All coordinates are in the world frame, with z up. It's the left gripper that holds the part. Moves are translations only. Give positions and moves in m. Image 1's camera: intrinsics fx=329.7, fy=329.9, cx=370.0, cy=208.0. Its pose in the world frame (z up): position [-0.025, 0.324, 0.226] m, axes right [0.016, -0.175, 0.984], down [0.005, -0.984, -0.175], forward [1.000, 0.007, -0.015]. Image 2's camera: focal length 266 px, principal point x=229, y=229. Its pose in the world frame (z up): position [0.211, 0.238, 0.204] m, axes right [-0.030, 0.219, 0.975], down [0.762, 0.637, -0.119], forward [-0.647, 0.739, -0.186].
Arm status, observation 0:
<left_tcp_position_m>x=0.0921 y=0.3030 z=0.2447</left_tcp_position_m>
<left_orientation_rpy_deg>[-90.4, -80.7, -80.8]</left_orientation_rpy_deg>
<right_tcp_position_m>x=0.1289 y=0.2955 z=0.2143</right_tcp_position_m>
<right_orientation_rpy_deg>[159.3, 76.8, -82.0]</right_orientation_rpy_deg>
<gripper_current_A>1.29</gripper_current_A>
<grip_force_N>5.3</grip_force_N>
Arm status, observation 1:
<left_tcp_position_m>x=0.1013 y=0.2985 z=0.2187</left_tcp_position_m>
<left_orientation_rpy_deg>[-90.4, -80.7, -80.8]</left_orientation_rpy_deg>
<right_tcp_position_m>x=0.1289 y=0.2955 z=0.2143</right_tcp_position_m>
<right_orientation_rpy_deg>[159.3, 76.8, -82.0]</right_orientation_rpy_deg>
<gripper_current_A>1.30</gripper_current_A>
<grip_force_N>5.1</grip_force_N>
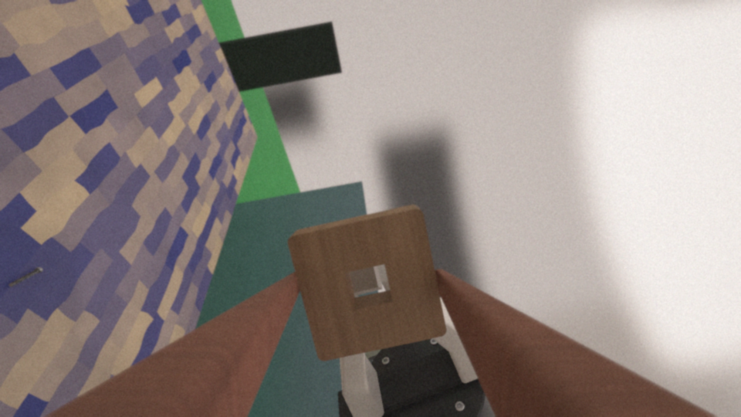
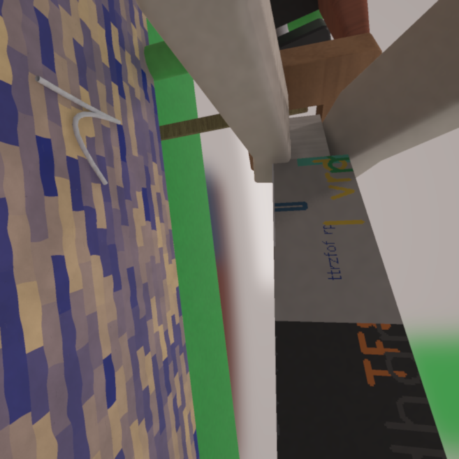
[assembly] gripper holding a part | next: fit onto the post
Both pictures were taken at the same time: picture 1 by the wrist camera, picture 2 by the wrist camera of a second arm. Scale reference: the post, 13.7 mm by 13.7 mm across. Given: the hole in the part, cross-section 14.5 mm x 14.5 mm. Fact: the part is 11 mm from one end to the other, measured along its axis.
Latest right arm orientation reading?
[159.3, 76.8, -82.0]
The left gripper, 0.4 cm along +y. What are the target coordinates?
x=0.1013 y=0.3025 z=0.2187
